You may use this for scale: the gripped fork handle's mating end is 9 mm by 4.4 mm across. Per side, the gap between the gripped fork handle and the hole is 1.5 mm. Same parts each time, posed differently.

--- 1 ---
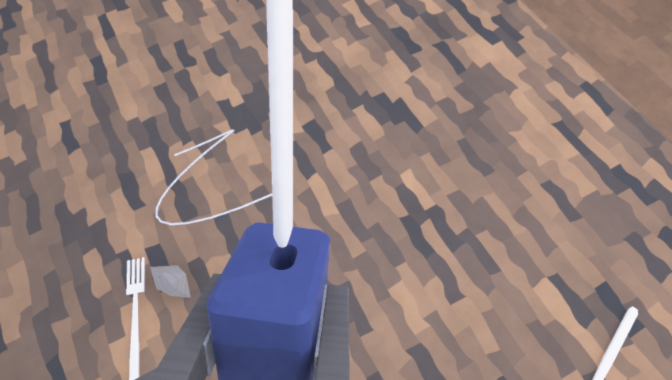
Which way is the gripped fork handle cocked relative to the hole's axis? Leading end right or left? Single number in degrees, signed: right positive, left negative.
0
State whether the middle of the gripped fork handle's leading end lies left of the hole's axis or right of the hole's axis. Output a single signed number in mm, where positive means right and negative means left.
0.0
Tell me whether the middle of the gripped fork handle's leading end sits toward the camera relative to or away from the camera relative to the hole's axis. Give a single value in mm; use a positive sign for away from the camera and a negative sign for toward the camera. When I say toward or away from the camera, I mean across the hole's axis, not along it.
0.0
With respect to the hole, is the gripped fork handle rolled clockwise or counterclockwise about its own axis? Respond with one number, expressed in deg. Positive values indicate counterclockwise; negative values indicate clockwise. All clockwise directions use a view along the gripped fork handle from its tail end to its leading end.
0
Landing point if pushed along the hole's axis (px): (283, 256)
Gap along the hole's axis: 5.7 mm

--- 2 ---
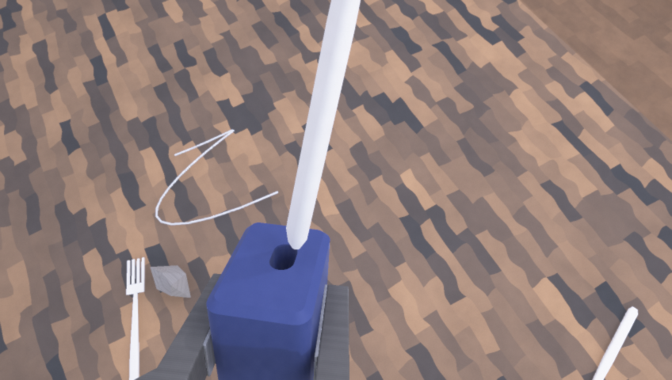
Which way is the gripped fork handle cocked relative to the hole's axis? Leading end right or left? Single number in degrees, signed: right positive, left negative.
-10
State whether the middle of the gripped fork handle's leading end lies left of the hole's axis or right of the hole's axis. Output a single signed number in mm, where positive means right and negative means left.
+3.1
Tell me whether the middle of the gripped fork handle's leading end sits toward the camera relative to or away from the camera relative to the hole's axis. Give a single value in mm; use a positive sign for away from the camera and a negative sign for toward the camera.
+0.2
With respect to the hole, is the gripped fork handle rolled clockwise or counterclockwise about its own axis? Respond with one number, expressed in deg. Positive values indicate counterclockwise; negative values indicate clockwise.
+35
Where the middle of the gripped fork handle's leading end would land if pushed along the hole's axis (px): (294, 255)
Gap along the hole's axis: 4.5 mm

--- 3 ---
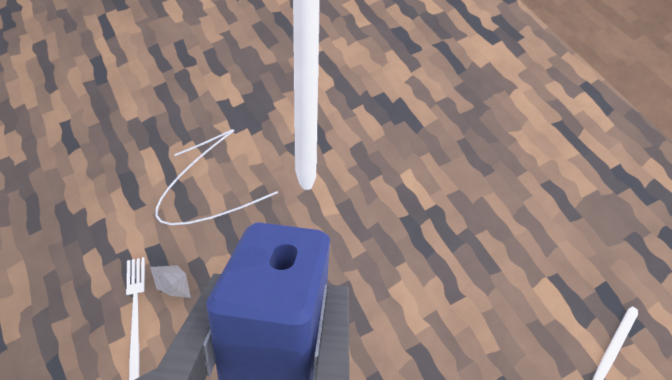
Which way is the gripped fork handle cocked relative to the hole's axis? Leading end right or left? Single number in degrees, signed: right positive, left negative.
+1
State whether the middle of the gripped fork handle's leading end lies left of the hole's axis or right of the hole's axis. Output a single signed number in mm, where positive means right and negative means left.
+6.3
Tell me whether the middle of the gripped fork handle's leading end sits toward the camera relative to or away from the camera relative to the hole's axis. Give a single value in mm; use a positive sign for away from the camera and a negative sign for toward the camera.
+5.3
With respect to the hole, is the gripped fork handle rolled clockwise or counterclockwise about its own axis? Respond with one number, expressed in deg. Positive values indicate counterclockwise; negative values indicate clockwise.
+31
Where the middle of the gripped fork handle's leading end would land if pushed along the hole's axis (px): (304, 245)
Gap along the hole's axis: 22.1 mm

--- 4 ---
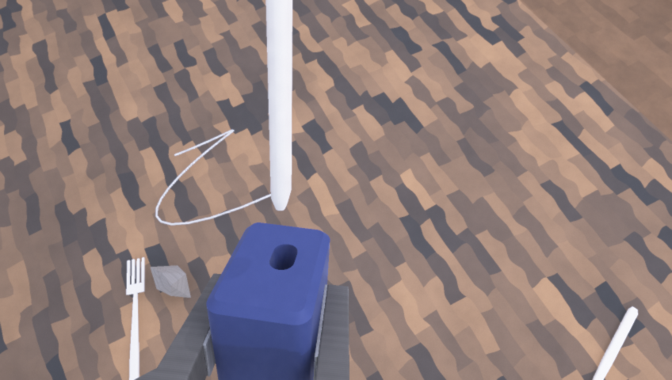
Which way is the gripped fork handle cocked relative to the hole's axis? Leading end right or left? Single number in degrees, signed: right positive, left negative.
0
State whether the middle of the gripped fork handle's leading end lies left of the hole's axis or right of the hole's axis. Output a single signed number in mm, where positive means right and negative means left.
-0.4
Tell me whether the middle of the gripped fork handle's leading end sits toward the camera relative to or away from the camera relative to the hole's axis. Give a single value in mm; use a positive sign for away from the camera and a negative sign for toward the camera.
+0.1
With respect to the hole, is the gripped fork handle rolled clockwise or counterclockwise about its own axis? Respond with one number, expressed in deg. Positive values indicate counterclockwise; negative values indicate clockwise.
0
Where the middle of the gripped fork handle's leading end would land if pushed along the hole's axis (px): (282, 256)
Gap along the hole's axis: 18.6 mm

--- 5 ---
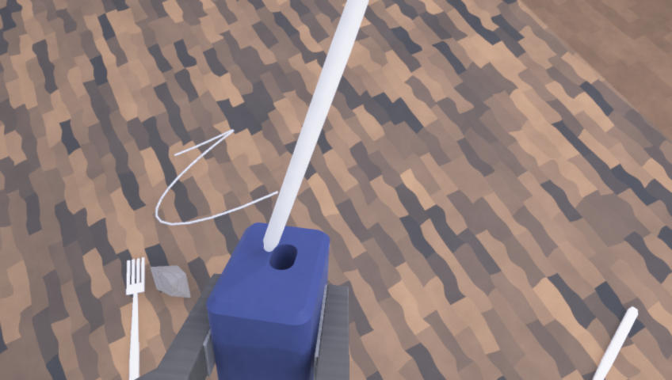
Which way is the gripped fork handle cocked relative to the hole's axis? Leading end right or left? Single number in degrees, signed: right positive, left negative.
-16
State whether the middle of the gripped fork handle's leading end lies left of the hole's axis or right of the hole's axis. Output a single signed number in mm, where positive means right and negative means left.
-4.2
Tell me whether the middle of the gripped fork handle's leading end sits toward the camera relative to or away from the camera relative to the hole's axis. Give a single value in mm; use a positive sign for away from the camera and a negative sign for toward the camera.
+1.3
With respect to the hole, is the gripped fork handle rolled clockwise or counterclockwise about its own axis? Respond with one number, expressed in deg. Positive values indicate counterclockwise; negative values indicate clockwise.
+2
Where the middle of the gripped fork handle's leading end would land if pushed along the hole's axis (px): (269, 254)
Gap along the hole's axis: 3.5 mm

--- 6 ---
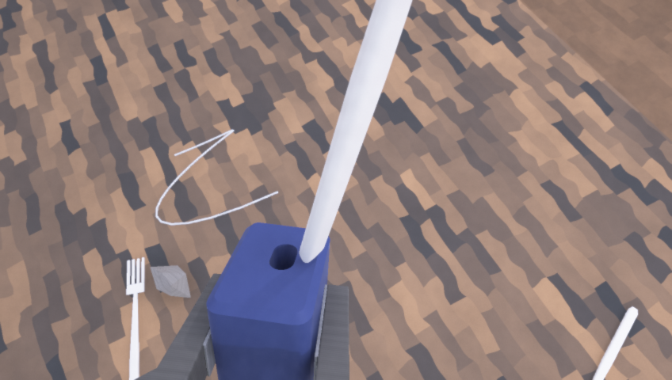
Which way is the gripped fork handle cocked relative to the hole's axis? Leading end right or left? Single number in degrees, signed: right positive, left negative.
-9
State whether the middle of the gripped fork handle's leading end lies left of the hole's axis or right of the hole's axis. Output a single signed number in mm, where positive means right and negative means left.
+7.7
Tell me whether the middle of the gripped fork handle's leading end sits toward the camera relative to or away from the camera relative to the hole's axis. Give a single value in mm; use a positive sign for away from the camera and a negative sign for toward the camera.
-1.2
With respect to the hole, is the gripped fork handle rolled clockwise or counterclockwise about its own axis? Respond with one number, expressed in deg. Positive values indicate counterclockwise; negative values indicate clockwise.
-32
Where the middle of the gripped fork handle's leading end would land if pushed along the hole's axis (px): (309, 258)
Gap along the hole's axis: 0.9 mm

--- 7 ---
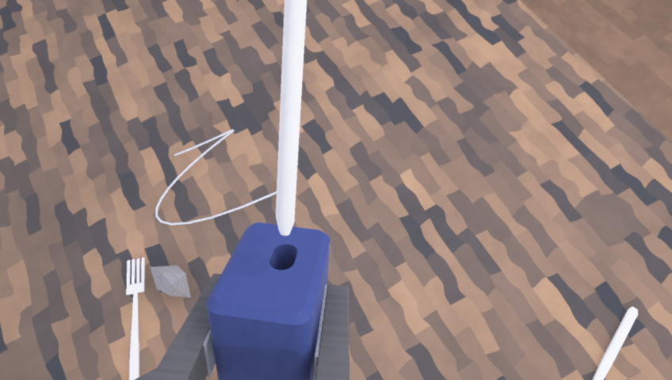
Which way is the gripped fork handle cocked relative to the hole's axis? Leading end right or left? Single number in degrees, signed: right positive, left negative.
-3
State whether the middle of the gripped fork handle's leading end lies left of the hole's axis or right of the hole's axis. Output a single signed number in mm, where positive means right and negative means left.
+0.2
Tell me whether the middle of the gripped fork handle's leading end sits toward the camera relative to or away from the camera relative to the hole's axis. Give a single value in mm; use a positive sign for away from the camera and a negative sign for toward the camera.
-1.7
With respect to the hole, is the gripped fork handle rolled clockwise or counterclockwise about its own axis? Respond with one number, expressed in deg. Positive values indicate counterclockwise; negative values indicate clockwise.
+24
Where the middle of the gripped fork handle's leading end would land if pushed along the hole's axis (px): (284, 260)
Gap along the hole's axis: 10.7 mm

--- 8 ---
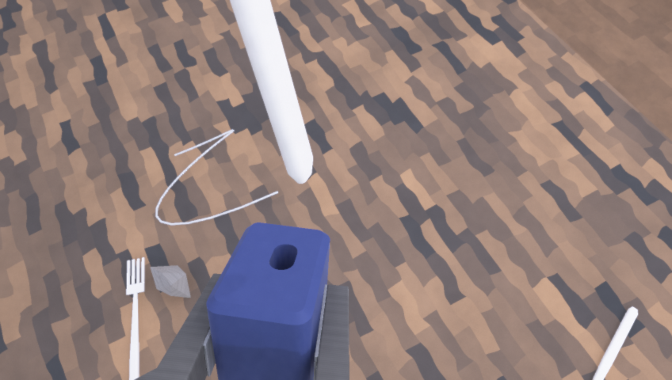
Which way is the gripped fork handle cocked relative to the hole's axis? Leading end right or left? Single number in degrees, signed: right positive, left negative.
+14
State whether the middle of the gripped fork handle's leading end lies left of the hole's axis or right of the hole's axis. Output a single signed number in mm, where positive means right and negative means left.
+5.7
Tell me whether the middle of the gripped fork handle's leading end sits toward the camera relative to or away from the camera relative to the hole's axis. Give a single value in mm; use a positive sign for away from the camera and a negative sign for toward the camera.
-4.1
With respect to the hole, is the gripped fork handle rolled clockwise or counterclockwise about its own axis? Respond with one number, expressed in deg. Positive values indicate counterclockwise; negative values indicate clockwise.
-18
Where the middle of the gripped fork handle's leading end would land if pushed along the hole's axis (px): (302, 265)
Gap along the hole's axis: 30.1 mm
